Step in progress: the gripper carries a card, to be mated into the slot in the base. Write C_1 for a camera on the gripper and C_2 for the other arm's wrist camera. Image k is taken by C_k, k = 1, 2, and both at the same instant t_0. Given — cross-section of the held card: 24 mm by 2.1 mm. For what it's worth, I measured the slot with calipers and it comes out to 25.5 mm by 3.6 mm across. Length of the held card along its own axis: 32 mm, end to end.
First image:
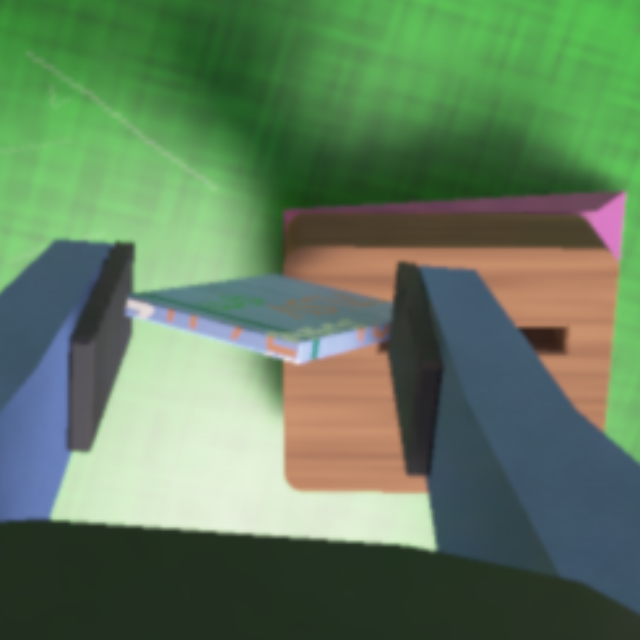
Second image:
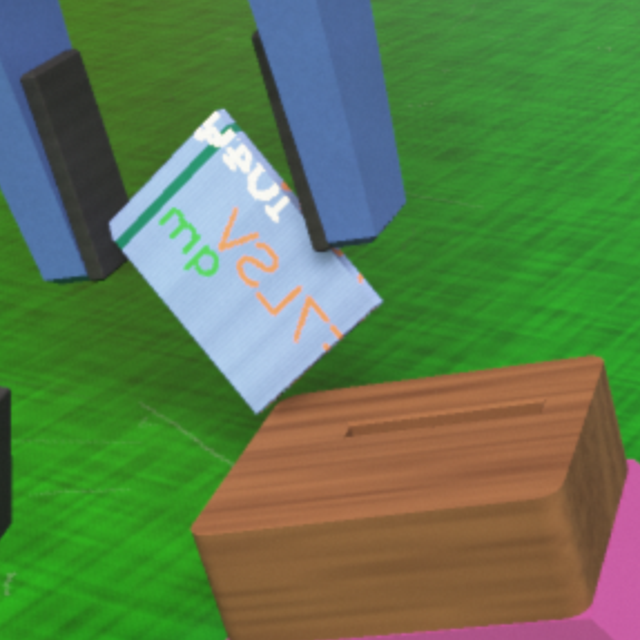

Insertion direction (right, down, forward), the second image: [0.23, 0.90, 0.38]
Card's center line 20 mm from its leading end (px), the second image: [221, 240]
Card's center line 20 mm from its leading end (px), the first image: [266, 315]
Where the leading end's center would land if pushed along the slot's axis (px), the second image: [332, 404]
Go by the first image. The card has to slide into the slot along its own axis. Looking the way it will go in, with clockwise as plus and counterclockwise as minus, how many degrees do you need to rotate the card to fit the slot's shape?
-4°
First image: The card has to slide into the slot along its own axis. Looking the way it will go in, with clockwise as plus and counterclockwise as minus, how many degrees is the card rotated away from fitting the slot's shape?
+4°
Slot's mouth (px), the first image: [472, 339]
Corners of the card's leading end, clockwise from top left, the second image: [257, 414], [376, 305], [383, 302], [264, 410]
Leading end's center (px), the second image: [319, 359]
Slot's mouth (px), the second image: [441, 417]
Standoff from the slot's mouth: 6.6 mm
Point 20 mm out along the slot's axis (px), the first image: [494, 405]
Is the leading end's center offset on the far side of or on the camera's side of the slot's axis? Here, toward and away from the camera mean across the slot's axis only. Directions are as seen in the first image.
Camera's side
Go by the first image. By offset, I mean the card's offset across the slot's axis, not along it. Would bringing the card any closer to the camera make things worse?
Yes
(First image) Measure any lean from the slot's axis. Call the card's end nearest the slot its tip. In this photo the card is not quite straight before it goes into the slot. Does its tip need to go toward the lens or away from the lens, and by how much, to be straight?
Toward the lens, 22°
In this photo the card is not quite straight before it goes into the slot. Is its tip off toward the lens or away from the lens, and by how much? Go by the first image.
Away from the lens, 22°
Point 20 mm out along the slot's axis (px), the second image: [400, 269]
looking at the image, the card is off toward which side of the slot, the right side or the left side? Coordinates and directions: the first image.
the left side
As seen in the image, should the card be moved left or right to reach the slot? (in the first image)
Right
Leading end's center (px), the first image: [350, 299]
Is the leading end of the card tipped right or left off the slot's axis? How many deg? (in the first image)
27° right
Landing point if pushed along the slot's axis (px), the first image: [348, 281]
